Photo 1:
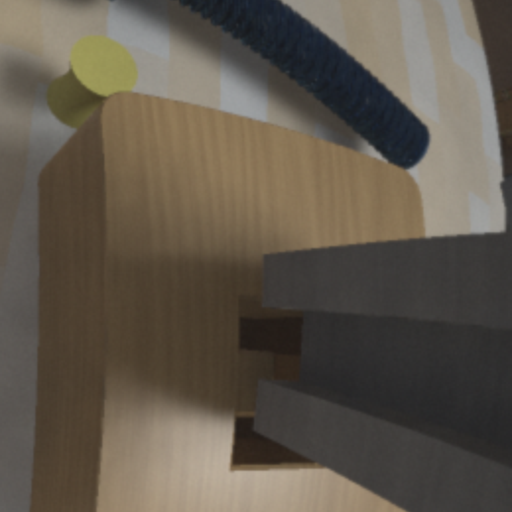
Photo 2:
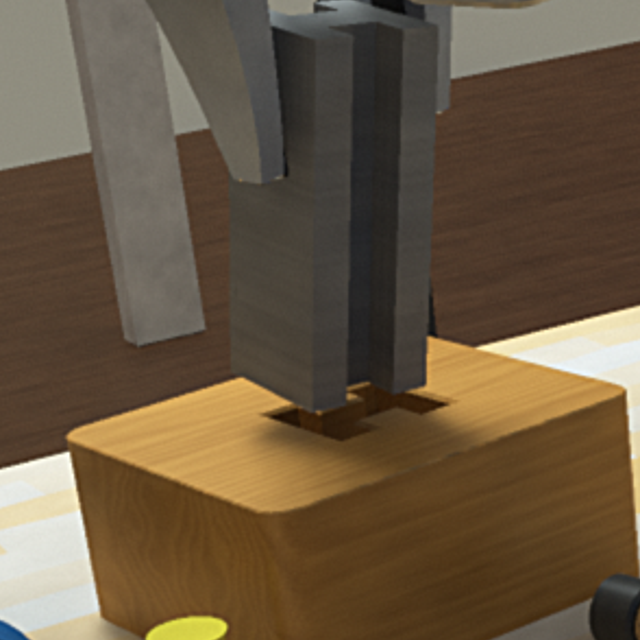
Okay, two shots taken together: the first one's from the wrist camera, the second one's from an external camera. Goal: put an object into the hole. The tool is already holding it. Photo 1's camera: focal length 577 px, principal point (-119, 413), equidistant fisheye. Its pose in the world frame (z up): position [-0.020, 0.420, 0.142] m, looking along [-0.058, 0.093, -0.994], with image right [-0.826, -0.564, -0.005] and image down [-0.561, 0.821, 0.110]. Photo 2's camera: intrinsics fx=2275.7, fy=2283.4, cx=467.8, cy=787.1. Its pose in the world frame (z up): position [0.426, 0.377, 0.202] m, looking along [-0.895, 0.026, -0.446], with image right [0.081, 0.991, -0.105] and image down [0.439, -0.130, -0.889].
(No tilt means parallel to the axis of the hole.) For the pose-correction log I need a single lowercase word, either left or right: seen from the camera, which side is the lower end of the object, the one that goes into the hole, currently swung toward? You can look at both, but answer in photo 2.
left
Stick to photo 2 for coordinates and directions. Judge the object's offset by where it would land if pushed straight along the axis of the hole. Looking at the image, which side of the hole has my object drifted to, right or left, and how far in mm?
Left, 6 mm
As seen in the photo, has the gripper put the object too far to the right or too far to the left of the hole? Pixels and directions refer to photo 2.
It has put it too far to the left.
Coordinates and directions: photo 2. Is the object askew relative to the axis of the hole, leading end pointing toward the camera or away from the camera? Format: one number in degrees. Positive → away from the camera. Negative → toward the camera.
+4
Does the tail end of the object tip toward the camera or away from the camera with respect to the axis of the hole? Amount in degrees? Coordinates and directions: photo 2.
Toward, 4 deg
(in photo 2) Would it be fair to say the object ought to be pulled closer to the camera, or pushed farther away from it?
pushed
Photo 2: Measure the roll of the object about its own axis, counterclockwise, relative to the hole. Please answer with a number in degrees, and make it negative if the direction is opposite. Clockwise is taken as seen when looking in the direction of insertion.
+1
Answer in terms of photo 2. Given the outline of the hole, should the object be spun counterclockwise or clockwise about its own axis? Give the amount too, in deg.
Clockwise, 1 deg
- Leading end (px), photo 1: (327, 348)
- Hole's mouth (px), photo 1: (299, 386)
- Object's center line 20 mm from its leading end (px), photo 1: (392, 360)
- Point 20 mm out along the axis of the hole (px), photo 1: (366, 394)
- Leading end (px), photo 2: (327, 379)
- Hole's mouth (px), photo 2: (358, 408)
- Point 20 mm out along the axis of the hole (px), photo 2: (347, 324)
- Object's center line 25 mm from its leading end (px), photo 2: (329, 272)
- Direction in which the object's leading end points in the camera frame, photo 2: [-0.04, 0.87, 0.49]
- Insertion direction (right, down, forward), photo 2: [0.10, 0.89, 0.45]
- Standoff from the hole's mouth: 9 mm
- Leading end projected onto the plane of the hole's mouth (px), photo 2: (333, 417)
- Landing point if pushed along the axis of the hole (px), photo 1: (298, 347)
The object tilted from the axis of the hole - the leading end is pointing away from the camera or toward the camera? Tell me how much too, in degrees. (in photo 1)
Away, 8 deg
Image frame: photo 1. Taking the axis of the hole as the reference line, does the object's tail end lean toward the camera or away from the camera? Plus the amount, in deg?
Toward, 8 deg
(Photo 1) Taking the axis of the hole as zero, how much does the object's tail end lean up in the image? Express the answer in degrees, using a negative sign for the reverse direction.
-5
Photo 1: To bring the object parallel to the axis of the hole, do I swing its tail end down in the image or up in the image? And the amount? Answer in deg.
Up, 5 deg
